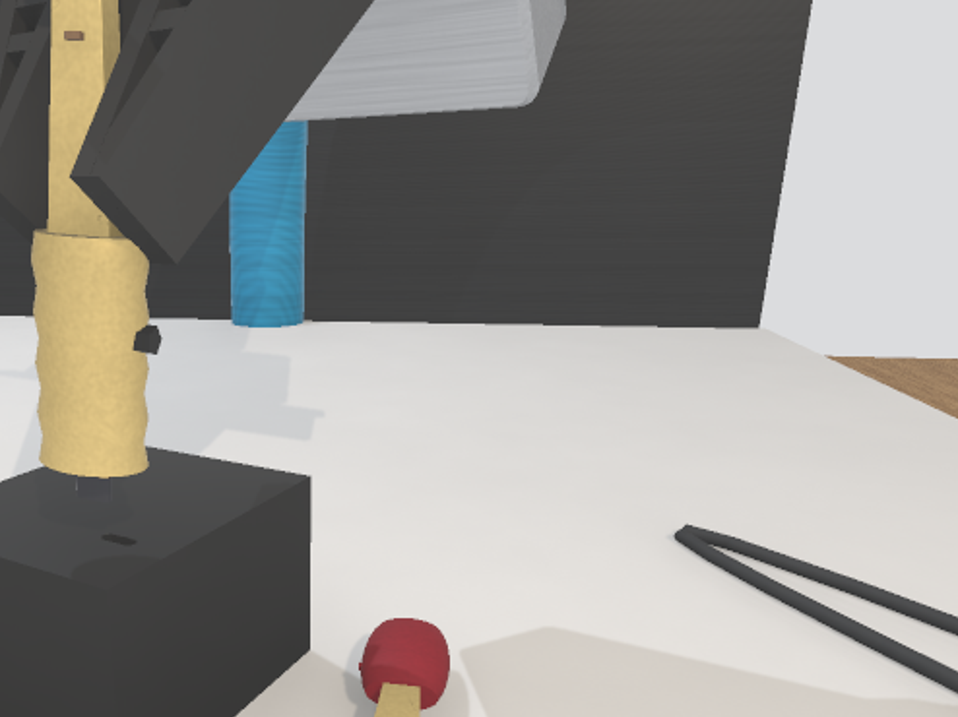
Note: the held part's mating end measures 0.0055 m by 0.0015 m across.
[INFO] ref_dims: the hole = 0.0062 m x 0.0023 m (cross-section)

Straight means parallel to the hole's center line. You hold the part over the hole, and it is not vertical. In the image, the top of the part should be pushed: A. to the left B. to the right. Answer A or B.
A
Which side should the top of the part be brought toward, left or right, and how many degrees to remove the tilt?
Left, 3°
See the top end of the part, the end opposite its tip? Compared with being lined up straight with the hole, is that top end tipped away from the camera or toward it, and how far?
Toward the camera, 3 degrees.
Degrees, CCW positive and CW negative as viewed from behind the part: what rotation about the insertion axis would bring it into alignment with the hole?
-13°
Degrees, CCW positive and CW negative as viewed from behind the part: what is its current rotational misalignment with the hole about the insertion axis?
13°
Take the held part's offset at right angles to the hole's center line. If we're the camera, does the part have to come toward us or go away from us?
away from us
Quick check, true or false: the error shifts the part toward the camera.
True
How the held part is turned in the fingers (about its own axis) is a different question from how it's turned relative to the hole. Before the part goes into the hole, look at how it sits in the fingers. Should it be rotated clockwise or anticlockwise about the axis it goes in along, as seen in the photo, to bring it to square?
It should be rotated clockwise.
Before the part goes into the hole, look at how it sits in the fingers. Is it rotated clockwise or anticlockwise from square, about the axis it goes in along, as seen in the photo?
It's rotated anticlockwise from square.
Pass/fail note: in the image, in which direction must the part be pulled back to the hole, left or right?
Right
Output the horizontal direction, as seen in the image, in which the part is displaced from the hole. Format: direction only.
left
